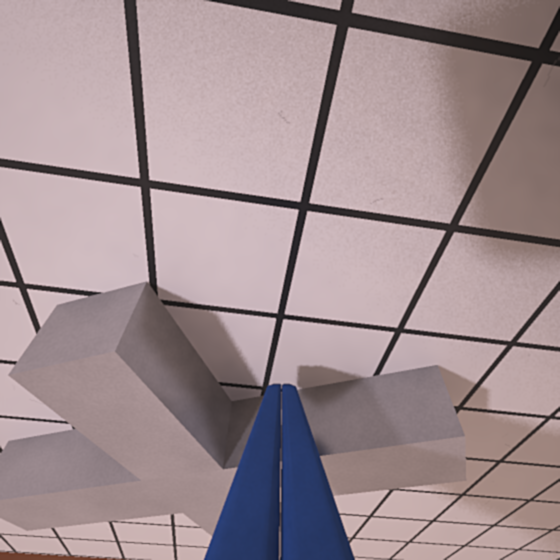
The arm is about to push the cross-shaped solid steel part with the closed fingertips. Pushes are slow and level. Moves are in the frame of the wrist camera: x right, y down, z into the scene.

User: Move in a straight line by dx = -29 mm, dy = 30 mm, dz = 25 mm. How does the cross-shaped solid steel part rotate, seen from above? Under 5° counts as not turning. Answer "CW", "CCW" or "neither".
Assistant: neither
